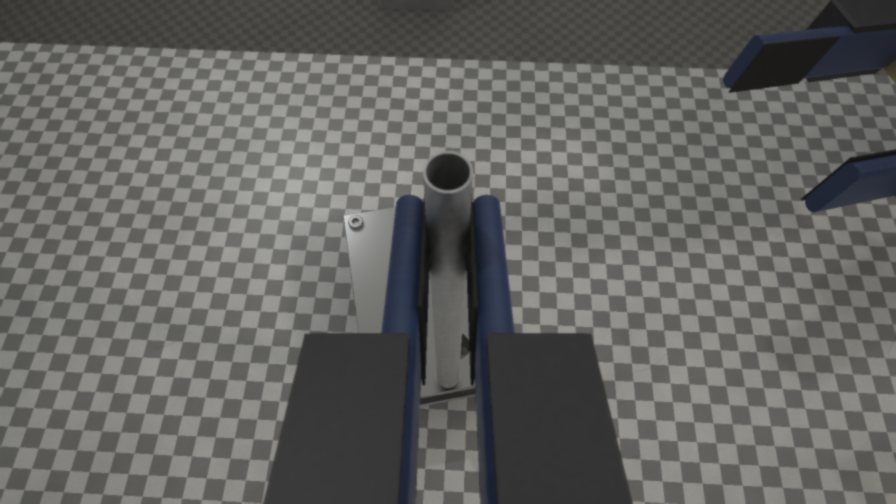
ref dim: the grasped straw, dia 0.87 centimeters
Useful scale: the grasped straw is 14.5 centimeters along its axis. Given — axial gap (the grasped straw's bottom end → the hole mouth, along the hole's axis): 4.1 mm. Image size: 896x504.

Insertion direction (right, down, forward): [0.00, 0.44, 0.90]
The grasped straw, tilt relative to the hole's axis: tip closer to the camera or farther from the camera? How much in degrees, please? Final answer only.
0°
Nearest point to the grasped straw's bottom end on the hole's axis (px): (456, 342)
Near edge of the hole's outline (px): (455, 359)
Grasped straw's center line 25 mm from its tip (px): (447, 360)
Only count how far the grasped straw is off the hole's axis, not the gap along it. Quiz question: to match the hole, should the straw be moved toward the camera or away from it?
Away from it
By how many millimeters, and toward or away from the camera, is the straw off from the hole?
14 mm toward the camera.
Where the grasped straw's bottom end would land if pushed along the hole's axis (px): (447, 379)
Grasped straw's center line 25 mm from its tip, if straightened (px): (447, 360)
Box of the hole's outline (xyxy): [441, 332, 470, 359]
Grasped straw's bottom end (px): (447, 376)
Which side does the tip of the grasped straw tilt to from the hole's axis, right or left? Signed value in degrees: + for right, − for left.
0
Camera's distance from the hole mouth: 24.3 cm
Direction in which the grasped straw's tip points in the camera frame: [0.00, 0.44, 0.90]
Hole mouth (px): (455, 345)
